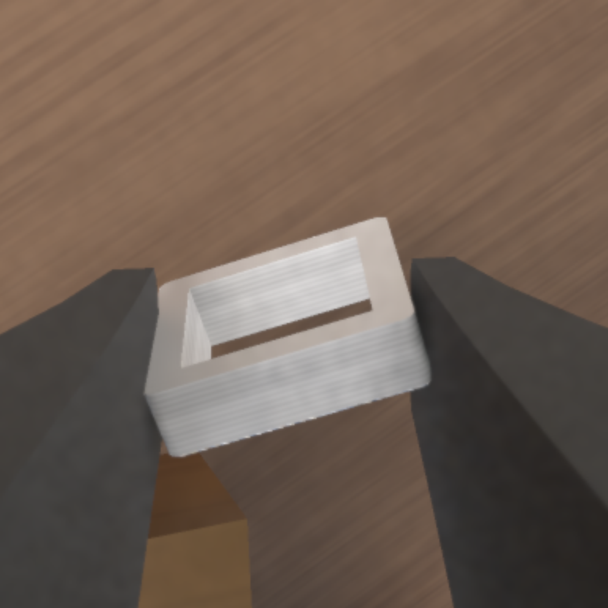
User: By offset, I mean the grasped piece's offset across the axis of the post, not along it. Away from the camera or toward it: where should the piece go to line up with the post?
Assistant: Toward it
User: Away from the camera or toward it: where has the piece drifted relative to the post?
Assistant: Away from it
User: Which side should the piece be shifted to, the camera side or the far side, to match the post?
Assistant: The camera side, 2 mm.
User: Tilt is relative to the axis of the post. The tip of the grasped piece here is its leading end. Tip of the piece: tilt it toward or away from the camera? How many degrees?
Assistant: Toward, 5°
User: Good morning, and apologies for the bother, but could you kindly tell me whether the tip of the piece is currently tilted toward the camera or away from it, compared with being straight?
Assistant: Away
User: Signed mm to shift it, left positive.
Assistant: 15 mm
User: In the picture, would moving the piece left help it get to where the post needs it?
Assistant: Yes
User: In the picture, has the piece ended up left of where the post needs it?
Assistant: No
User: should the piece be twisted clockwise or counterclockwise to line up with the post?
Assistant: counterclockwise
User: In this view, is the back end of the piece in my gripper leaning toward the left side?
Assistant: Yes
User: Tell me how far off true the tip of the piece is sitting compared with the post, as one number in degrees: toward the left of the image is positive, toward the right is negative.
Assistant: -16°
